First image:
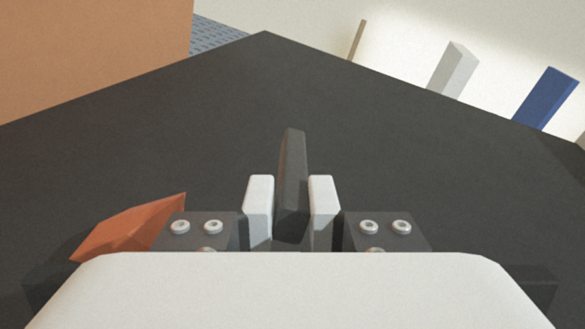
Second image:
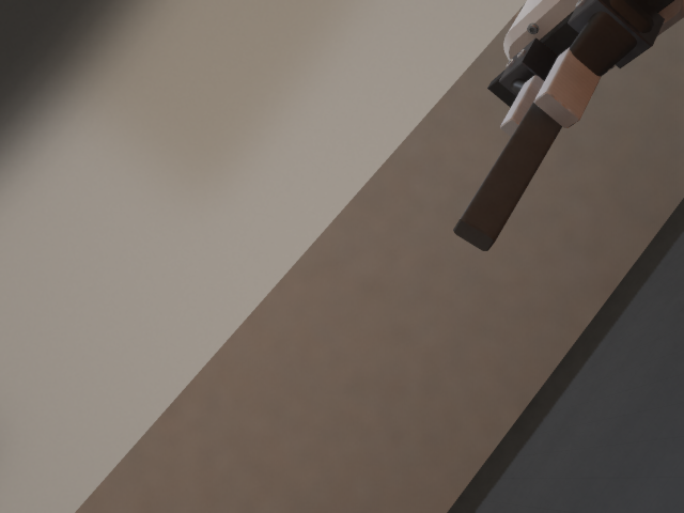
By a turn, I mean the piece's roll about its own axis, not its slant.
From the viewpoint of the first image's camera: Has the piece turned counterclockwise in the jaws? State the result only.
no
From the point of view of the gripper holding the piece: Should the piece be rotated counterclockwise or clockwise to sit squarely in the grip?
counterclockwise
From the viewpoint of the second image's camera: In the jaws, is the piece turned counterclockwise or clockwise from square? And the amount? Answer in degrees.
counterclockwise, 16 degrees
